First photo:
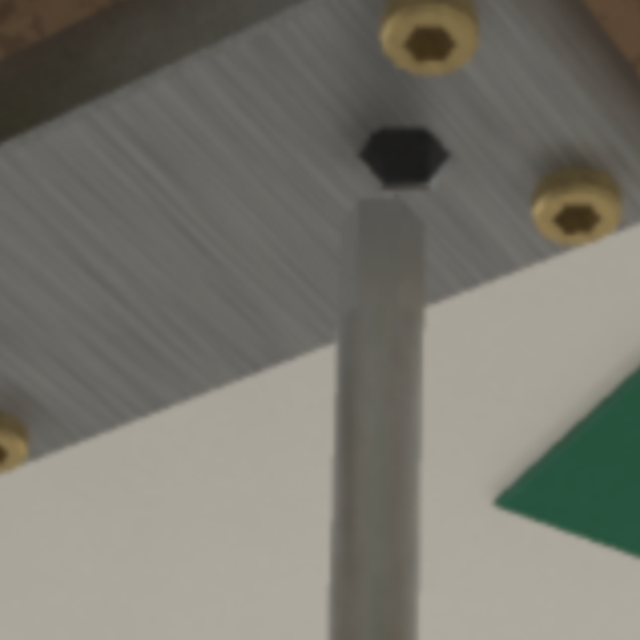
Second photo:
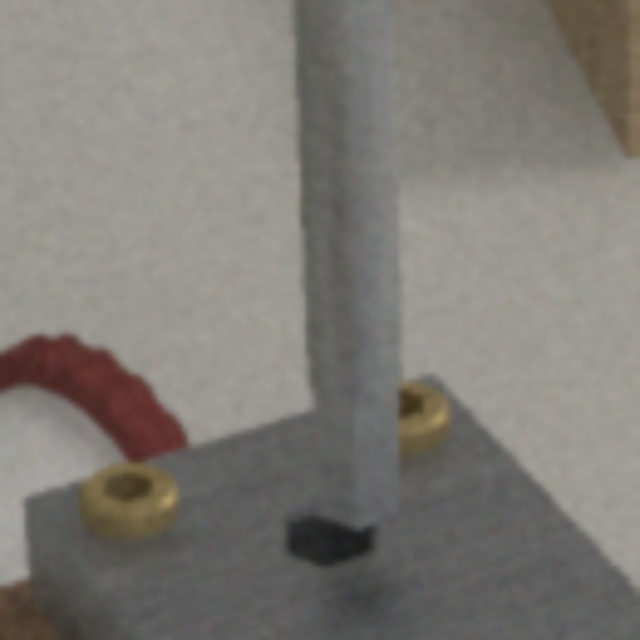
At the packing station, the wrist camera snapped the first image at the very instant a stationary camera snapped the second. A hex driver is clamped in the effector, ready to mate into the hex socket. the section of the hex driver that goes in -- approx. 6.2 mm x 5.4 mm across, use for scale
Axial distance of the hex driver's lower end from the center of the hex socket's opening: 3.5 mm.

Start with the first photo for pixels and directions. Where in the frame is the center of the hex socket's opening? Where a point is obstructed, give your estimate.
(404, 160)

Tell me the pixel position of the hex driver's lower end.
(382, 219)

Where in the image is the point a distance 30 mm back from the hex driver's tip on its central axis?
(374, 571)

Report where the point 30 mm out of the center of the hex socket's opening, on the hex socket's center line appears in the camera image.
(397, 509)

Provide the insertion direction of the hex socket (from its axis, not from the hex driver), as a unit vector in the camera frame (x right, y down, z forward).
[0.01, -0.91, 0.41]

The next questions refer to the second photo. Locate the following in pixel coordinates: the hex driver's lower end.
(359, 506)

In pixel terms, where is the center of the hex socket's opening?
(328, 534)

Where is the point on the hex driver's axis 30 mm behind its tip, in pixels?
(346, 115)

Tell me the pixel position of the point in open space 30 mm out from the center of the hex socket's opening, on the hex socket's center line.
(314, 149)

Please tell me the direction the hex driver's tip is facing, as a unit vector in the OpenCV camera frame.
[0.02, 0.82, 0.57]

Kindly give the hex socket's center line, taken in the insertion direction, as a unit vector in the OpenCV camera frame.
[0.02, 0.82, 0.57]

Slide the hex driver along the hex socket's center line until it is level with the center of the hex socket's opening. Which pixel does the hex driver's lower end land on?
(360, 548)

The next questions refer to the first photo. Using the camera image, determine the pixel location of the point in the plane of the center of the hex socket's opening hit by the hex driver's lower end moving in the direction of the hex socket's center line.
(383, 181)

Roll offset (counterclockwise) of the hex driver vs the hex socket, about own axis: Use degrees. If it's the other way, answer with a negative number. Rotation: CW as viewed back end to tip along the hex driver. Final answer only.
2.0

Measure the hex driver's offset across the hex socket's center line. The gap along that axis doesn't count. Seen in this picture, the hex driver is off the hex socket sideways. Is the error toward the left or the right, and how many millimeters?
Toward the left, 1 mm

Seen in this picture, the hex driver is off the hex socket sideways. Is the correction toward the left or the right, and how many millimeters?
Toward the right, 1 mm

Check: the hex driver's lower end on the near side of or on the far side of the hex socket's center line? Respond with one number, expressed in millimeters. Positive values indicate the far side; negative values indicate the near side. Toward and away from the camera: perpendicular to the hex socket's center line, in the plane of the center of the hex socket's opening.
2

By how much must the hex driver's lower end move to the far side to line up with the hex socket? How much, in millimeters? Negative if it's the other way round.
-2
